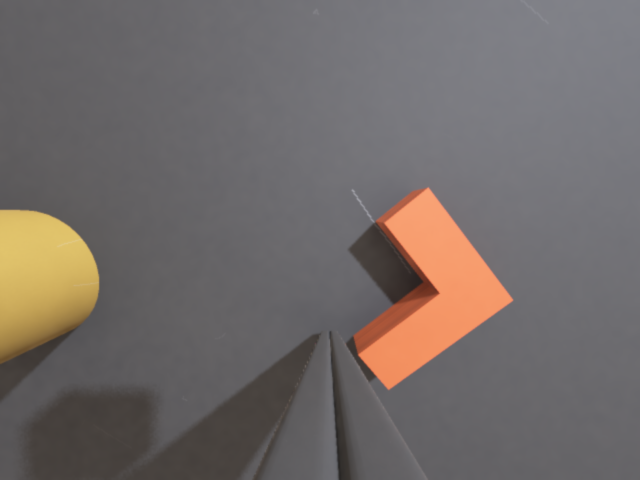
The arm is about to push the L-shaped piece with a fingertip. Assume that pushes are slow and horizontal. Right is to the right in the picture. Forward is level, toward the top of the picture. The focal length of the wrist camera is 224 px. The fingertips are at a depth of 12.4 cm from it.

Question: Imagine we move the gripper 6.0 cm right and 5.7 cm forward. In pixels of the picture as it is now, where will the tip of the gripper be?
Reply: (444, 234)

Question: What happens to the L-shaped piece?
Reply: It slides, and turns clockwise by about 30° (seen from above).
